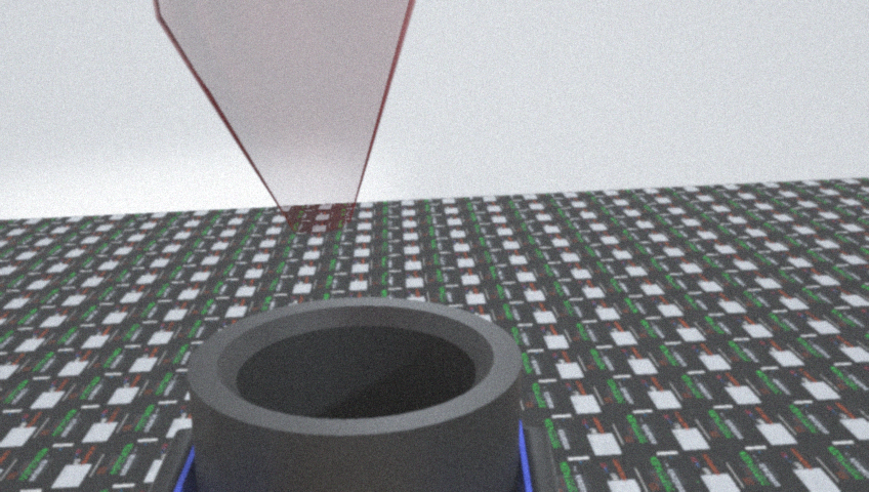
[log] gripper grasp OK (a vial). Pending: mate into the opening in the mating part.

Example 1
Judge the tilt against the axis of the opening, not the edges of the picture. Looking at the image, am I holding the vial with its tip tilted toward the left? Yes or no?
No

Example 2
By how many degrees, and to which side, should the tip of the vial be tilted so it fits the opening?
6° to the left

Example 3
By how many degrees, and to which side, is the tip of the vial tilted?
6° to the right

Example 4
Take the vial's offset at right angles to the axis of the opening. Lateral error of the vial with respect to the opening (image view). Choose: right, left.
Left

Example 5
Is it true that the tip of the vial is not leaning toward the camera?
Yes

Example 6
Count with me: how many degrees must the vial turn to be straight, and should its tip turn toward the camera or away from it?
3 degrees, toward the camera.
